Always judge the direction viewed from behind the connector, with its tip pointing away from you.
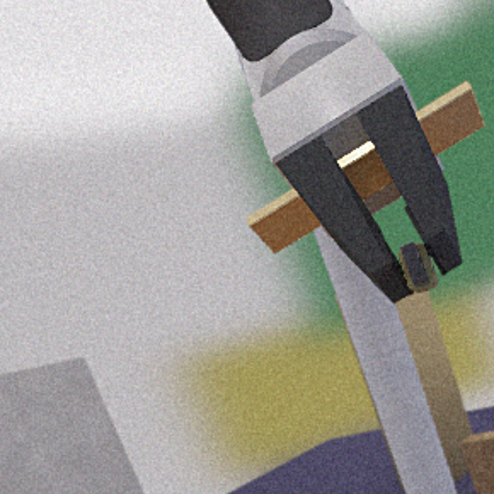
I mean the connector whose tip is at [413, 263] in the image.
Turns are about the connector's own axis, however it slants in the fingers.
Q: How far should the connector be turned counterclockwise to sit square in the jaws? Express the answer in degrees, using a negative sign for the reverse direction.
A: -11
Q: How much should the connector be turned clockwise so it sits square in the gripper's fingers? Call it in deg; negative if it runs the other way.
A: 11
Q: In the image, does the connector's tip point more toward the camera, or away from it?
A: toward
